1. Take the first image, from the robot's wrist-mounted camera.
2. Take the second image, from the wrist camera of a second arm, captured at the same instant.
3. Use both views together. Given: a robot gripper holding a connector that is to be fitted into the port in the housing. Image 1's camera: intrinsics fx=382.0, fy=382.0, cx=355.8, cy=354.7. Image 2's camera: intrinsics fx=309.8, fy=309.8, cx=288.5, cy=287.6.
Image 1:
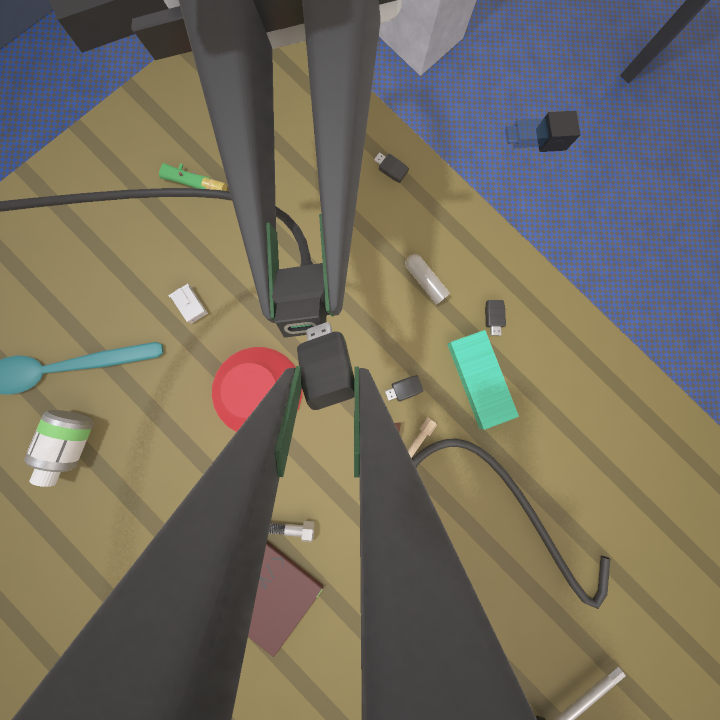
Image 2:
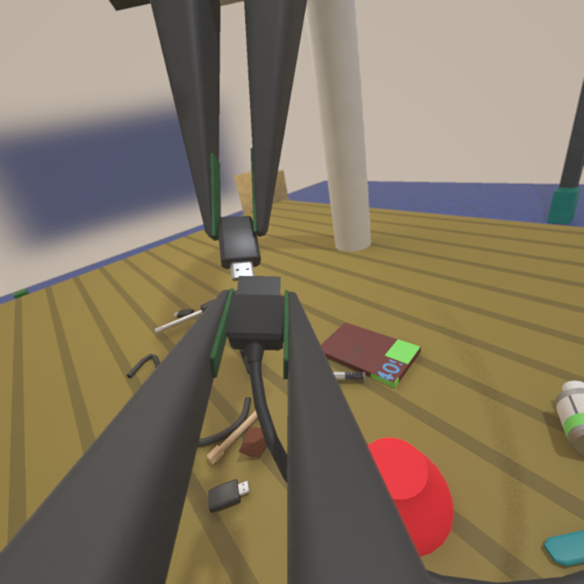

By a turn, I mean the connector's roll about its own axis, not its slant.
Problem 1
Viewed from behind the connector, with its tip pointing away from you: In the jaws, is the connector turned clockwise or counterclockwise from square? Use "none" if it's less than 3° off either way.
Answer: Counterclockwise

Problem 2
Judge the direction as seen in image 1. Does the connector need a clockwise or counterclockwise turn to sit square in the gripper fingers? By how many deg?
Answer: Clockwise, 17.4°

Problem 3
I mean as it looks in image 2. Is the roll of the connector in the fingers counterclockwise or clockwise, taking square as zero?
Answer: Clockwise
